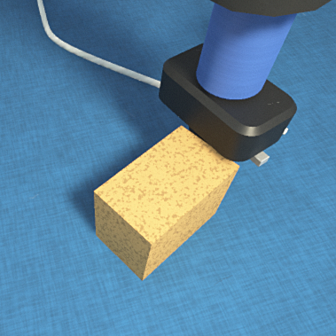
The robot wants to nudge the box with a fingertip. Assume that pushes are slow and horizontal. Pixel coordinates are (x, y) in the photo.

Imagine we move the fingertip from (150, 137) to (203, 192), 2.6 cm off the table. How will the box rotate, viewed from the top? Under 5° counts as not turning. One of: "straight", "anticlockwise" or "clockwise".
clockwise
